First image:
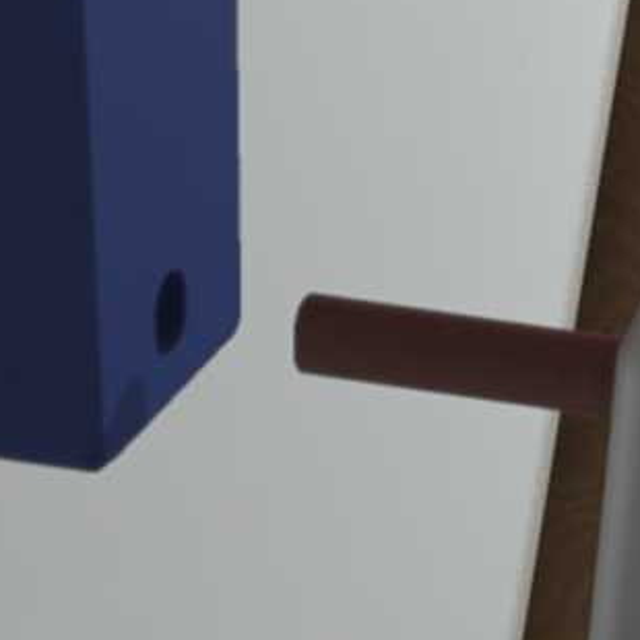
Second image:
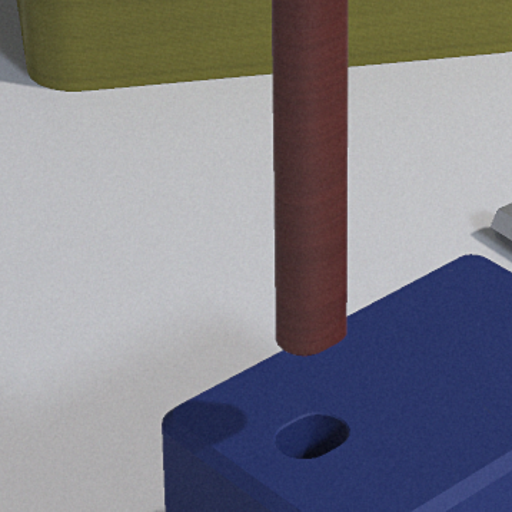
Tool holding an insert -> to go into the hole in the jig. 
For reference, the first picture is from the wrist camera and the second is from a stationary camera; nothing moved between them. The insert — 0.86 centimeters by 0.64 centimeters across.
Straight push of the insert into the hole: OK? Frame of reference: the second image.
Yes. It's lined up and straight, so guide it straight in.
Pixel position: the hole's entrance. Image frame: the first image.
(171, 313)
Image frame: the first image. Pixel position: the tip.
(303, 332)
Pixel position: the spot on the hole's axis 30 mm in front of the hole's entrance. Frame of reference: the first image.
(464, 356)
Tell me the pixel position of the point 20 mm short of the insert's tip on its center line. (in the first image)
(498, 360)
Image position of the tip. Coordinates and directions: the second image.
(311, 337)
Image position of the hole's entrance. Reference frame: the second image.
(311, 435)
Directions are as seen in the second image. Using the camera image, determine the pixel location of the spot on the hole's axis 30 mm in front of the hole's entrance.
(310, 213)
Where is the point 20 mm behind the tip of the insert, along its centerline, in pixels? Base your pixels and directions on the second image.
(310, 185)
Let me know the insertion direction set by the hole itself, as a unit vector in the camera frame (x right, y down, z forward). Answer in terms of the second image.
[0.00, 0.90, 0.44]
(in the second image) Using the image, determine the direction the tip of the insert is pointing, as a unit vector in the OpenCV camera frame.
[0.00, 0.90, 0.44]
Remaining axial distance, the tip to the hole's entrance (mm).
13.6 mm
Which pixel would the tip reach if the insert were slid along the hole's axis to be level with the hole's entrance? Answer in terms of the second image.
(311, 434)
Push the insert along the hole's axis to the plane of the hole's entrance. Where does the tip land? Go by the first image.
(171, 312)
